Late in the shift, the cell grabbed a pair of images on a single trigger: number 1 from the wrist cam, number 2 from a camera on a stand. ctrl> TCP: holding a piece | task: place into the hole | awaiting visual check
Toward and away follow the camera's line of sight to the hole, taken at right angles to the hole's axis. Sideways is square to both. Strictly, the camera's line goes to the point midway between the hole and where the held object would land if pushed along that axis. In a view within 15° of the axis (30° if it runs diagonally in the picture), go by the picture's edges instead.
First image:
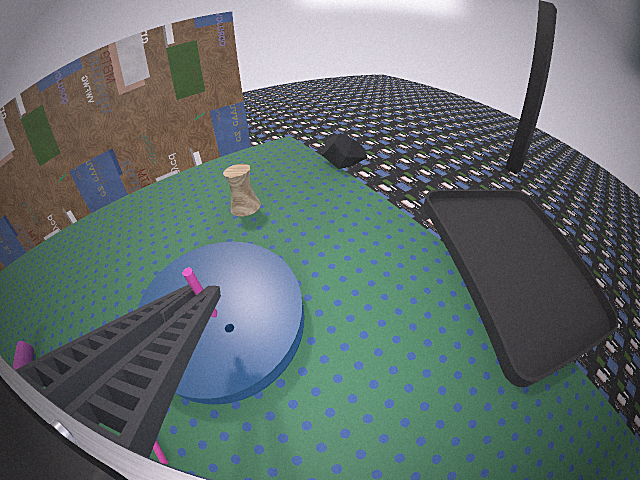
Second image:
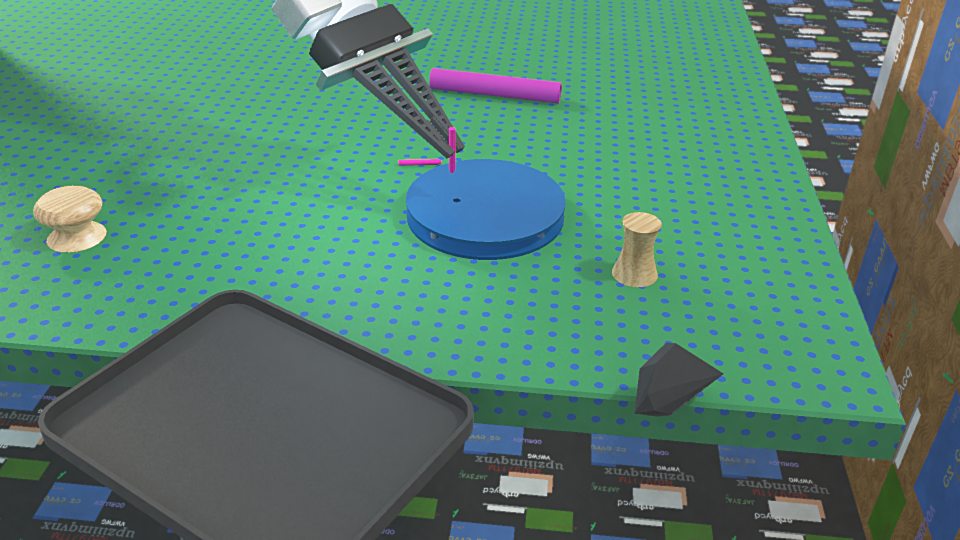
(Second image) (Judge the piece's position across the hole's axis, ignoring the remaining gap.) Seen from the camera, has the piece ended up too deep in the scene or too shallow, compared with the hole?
Too deep

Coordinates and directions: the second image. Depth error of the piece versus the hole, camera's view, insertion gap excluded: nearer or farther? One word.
farther

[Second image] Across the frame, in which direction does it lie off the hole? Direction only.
left
